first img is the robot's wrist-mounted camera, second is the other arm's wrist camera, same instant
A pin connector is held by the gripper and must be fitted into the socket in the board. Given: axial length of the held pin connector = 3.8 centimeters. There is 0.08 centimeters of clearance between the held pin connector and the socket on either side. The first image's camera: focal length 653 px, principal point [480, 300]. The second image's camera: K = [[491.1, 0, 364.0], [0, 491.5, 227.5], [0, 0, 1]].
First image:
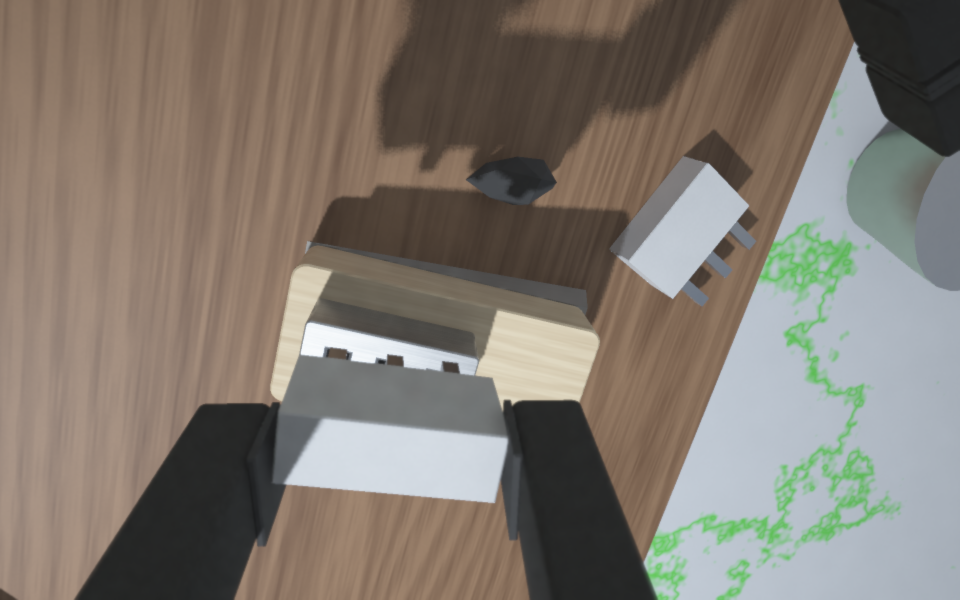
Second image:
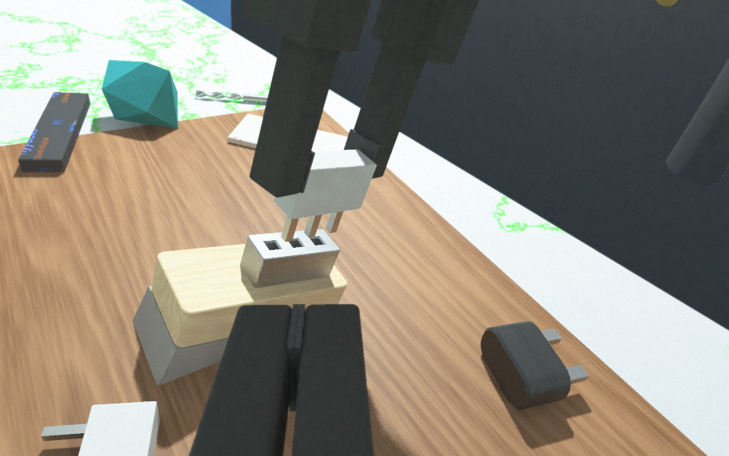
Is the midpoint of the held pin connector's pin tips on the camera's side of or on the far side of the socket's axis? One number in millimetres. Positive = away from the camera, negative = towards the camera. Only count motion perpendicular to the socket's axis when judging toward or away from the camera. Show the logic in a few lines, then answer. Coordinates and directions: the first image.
The first image: leading end at [394, 362], socket at [386, 372]
The second image: leading end at [309, 234], socket at [295, 242]
Let g be the gap along the axis, d the offset away from the first image's camera, and s the offset to the right in the first image
s ≈ 1.3 mm
In the first image it looks -2.3 mm out along the axis: 0.42 g + 0.91 d - 0.01 s = -2.3
In the second image it looks 5.4 mm out along the axis: 0.83 g + 0.39 d - 0.4 s = 5.4
Solving: g = 10.6 mm, d = -7.4 mm
Final answer: -7.4

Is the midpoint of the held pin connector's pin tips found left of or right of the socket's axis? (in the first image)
Right

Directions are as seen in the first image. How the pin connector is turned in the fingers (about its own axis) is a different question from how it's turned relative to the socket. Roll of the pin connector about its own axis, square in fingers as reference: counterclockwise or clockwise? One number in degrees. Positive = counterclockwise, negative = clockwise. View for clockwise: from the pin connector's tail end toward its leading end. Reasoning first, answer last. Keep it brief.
Across its leading end, its midline runs from [329, 354] to [456, 370]
Square in the fingers, that would run from [329, 364] to [457, 360]
So it's rolled about 9° clockwise
Final answer: -9

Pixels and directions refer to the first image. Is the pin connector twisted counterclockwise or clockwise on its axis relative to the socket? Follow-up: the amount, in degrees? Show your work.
Across its leading end, its midline runs from [329, 354] to [456, 370]
Matched to the socket, that would run from [330, 349] to [455, 374]
So it's rolled about 5° counterclockwise
Final answer: 5° counterclockwise

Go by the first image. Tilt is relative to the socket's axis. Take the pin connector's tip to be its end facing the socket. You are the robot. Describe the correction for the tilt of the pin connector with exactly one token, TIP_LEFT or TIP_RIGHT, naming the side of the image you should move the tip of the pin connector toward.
TIP_RIGHT

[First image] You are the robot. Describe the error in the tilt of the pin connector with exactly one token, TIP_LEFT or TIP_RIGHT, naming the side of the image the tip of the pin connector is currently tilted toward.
TIP_LEFT
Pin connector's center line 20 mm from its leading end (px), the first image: [393, 406]
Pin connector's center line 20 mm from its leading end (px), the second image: [321, 196]
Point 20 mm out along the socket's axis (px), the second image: [308, 206]
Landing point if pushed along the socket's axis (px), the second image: [302, 253]
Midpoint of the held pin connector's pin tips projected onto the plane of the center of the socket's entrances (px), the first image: [396, 344]
